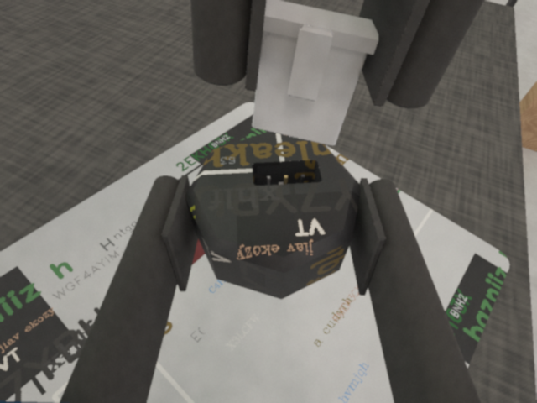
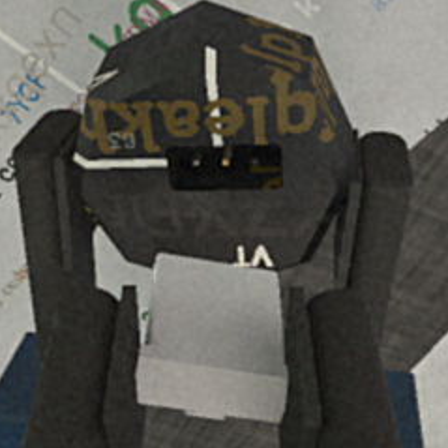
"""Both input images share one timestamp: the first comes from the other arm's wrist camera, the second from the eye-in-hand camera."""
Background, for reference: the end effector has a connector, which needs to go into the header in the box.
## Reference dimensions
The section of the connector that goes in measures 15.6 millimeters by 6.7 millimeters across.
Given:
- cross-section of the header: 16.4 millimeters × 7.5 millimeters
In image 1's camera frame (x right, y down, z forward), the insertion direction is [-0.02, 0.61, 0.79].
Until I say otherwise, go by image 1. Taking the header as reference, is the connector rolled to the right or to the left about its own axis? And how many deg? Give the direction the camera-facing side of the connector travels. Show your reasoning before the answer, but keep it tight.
Across its leading end, its midline runs from (255, 118) to (335, 136)
Matched to the header, that would run from (254, 125) to (335, 129)
So it's rolled about 17° to the left
Answer: 17° left

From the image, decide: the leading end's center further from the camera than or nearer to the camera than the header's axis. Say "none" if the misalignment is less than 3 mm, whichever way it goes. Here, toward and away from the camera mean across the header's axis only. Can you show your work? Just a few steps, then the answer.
Image 1: leading end at (295, 127), header at (286, 172)
Image 2: leading end at (213, 281), header at (224, 168)
Let g be the gap along the axis, d the offset away from image 1's camera, and s the offset to the right in image 1
s ≈ 1.0 mm
In image 1 it looks 8.6 mm out along the axis: 0.68 g + 0.73 d - 0.01 s = 8.6
In image 2 it looks 14.3 mm out along the axis: 0.55 g - 0.83 d - 0.05 s = 14.3
Solving: g = 18.2 mm, d = -5.2 mm
Answer: Nearer

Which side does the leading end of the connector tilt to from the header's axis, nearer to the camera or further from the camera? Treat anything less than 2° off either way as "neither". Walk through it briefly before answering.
If it were straight, the connector would be seen about 50° from end-on
It's seen about 55° from end-on
Its back end leans 55 - 50 = 5° further from the camera, so its leading end points nearer to the camera
Answer: Nearer

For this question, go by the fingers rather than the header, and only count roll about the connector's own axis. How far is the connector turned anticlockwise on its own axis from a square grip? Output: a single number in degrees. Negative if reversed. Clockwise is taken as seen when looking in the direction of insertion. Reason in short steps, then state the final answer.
Across its leading end, its midline runs from (255, 118) to (335, 136)
Square in the fingers, that would run from (254, 122) to (335, 131)
So it's rolled about 11° clockwise
Answer: -11

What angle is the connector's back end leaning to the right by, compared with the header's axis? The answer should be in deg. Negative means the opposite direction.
6

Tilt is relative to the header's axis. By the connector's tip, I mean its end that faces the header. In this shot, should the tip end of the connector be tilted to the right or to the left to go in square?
It should be tilted to the right.
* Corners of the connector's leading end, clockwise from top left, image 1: (259, 108), (337, 126), (334, 147), (251, 128)
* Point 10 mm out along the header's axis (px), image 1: (289, 141)
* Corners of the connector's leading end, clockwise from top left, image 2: (157, 251), (278, 270), (265, 310), (149, 292)
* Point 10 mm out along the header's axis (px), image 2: (216, 210)
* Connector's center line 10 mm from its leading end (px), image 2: (212, 333)
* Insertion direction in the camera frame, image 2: [0.13, -0.70, 0.70]
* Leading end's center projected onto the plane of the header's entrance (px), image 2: (227, 199)
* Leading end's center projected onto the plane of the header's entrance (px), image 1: (289, 189)
